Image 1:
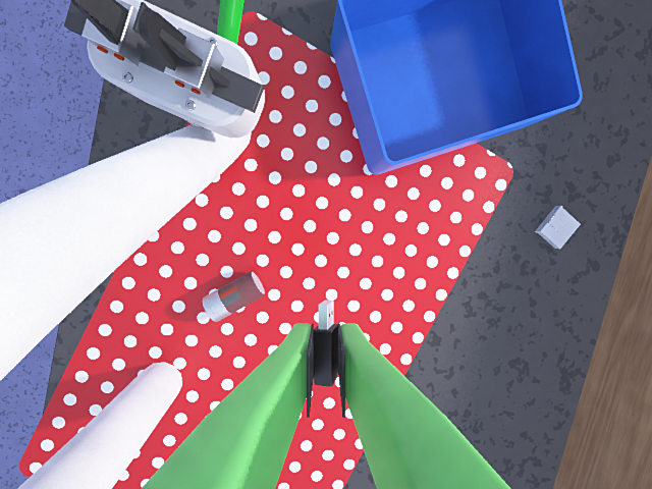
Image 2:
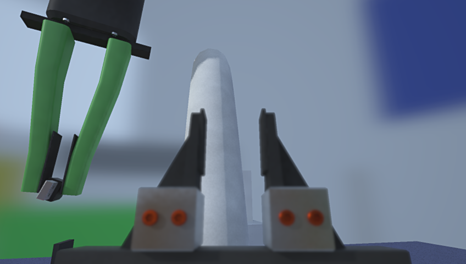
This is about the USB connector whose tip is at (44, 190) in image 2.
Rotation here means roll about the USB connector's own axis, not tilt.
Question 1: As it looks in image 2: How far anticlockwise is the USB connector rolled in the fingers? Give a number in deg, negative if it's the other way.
-15
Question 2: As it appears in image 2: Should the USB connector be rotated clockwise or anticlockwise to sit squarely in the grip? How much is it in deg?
Anticlockwise, 15 deg
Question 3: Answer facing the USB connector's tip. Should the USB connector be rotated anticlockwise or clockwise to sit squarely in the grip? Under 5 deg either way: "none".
Anticlockwise
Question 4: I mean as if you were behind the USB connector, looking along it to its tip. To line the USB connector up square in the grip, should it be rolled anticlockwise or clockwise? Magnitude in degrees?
Clockwise, 15 deg
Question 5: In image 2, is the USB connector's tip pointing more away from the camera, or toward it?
Toward
